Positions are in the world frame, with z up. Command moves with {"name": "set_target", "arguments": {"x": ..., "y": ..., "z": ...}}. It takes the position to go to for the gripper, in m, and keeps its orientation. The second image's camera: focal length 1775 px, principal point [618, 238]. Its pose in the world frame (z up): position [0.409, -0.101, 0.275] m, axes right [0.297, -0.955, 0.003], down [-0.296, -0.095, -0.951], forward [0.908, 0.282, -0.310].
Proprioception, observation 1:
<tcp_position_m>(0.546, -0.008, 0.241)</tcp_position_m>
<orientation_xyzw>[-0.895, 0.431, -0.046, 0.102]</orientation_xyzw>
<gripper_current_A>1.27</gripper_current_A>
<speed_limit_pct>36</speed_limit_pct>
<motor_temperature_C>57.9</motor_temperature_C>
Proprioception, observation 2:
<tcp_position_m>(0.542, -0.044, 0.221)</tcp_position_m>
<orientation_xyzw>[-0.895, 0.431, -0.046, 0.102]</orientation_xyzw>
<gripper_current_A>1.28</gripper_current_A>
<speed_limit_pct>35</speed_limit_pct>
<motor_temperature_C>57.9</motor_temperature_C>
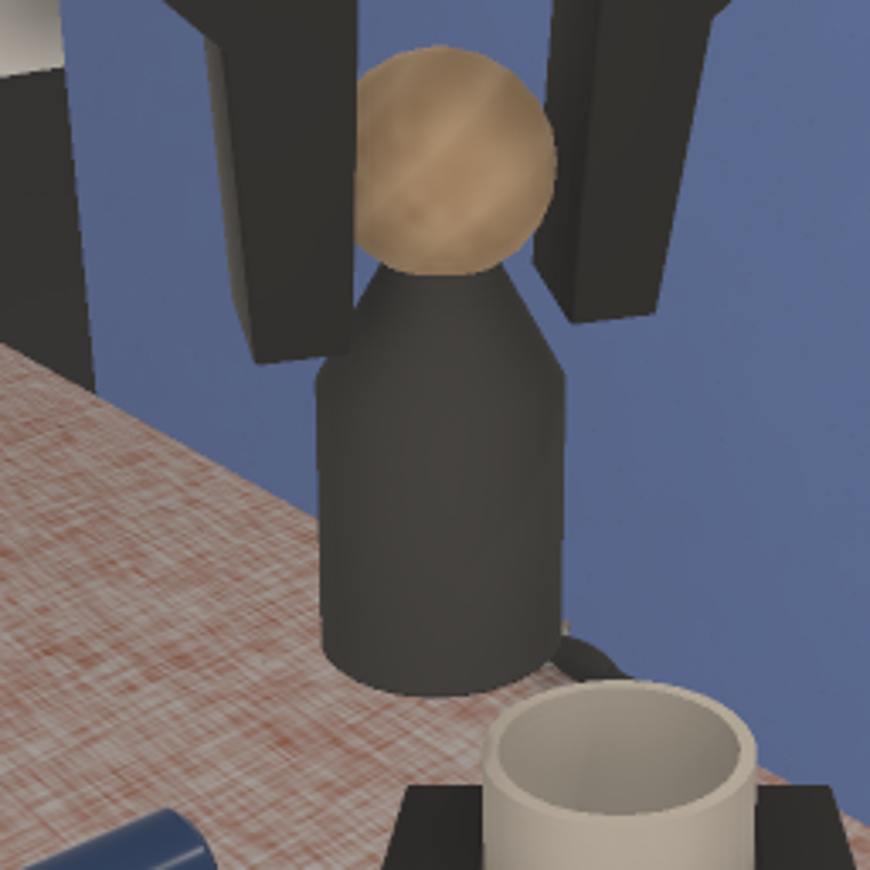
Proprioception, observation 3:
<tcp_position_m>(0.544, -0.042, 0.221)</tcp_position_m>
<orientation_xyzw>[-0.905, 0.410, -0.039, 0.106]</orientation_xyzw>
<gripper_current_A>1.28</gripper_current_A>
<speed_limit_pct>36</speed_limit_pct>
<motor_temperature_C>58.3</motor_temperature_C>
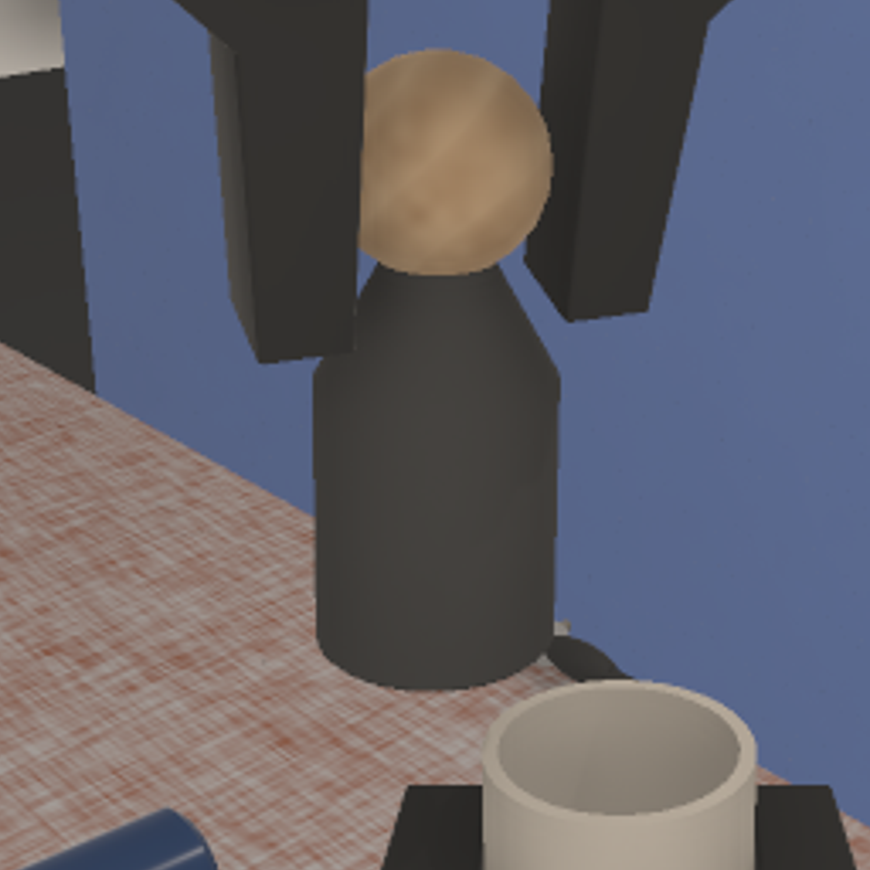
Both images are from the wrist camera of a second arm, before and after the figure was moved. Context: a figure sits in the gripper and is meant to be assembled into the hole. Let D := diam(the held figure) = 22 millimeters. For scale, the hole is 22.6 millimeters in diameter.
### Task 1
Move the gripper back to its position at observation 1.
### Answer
{"name": "set_target", "arguments": {"x": 0.546, "y": -0.008, "z": 0.241}}

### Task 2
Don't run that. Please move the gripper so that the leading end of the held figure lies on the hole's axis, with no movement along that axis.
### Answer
{"name": "set_target", "arguments": {"x": 0.547, "y": -0.059, "z": 0.221}}
